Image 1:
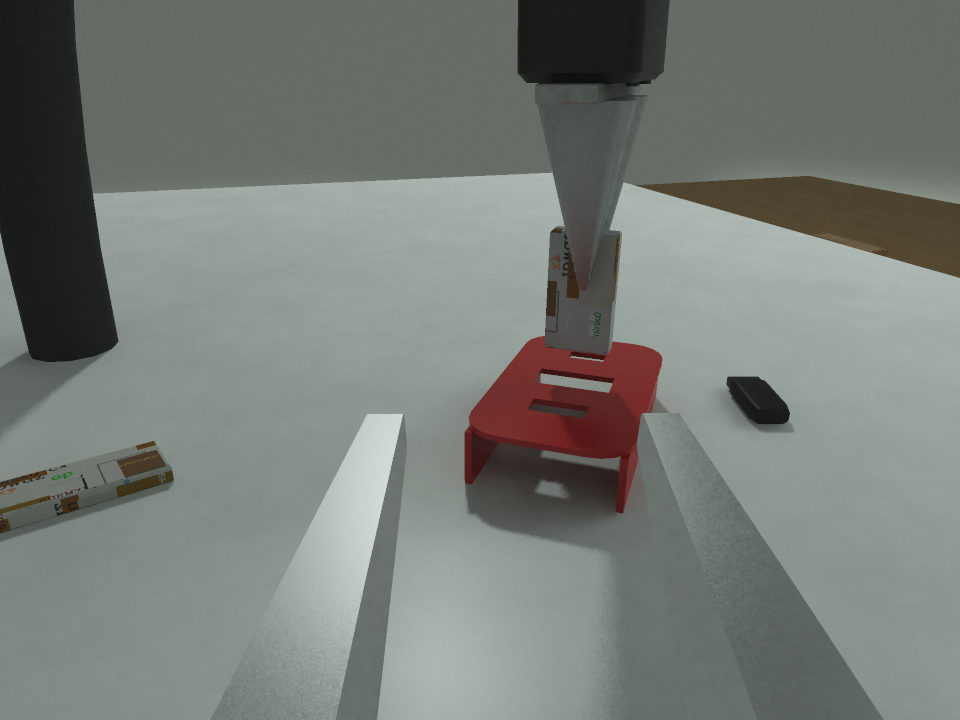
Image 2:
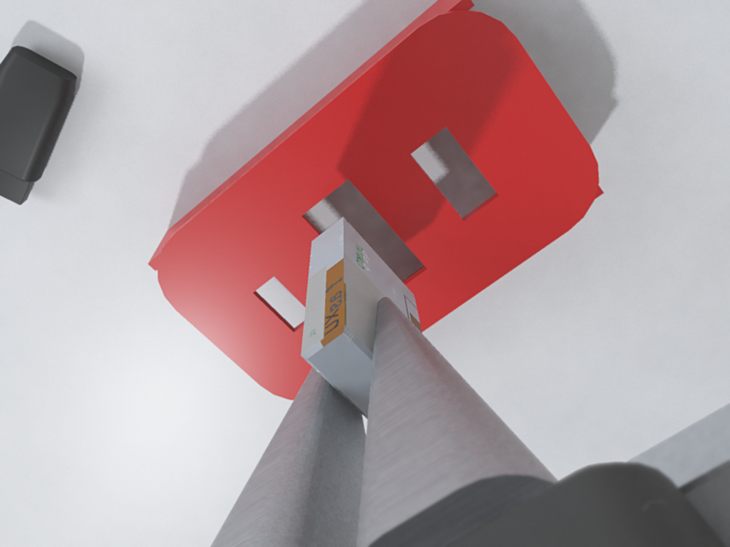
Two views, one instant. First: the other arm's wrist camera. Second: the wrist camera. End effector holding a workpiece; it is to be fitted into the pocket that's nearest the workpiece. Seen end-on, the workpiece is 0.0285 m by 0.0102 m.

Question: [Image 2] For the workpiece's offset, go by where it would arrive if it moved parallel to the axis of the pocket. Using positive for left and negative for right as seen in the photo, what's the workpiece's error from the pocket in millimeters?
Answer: +1 mm

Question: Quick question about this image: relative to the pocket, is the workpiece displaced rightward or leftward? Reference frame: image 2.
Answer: It's displaced leftward.

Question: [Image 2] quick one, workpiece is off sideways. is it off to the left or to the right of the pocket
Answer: to the left
